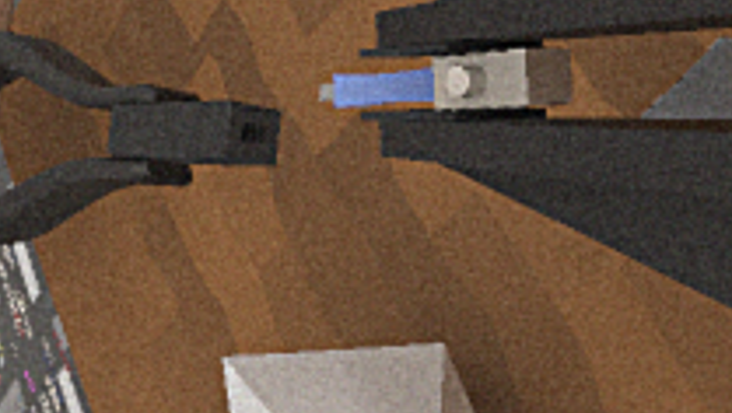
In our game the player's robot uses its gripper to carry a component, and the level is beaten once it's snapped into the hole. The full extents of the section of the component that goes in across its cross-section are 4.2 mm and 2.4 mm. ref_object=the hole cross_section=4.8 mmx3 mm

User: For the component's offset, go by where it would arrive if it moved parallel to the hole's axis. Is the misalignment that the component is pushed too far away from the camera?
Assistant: Yes
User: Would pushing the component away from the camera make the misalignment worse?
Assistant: Yes
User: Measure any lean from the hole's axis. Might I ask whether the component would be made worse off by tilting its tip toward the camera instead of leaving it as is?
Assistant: No
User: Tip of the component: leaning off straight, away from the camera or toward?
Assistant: Away
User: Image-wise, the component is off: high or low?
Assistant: High
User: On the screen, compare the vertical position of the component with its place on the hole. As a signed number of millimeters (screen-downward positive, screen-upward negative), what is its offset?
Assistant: -6.2 mm
